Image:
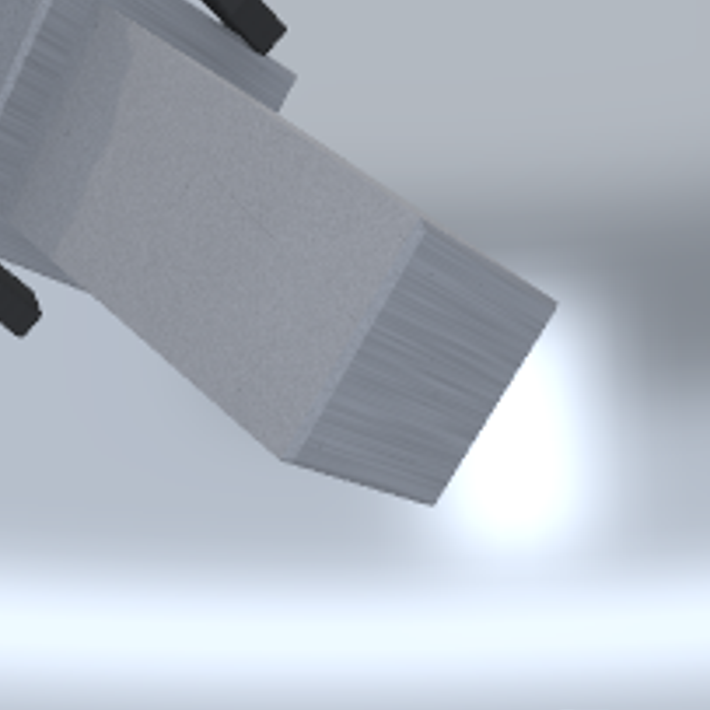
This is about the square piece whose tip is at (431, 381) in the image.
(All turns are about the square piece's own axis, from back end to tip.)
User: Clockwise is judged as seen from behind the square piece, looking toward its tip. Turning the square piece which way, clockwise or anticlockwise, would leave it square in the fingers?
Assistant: anticlockwise

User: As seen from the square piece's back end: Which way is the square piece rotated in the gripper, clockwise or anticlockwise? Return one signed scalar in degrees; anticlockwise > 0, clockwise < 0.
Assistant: -13
